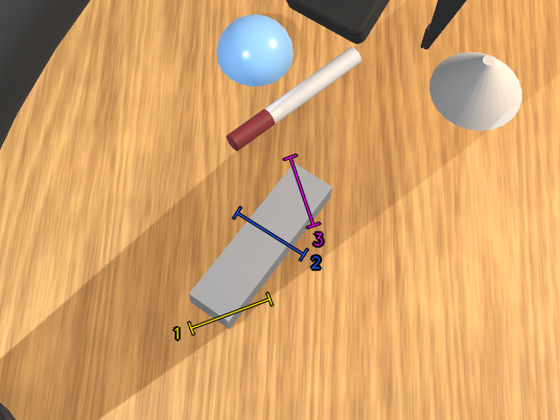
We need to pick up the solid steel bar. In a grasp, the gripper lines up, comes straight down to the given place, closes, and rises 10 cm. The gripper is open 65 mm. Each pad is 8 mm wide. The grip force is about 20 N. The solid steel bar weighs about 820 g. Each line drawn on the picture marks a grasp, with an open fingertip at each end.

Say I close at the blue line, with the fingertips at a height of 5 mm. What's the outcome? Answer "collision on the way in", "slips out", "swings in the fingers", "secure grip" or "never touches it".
secure grip
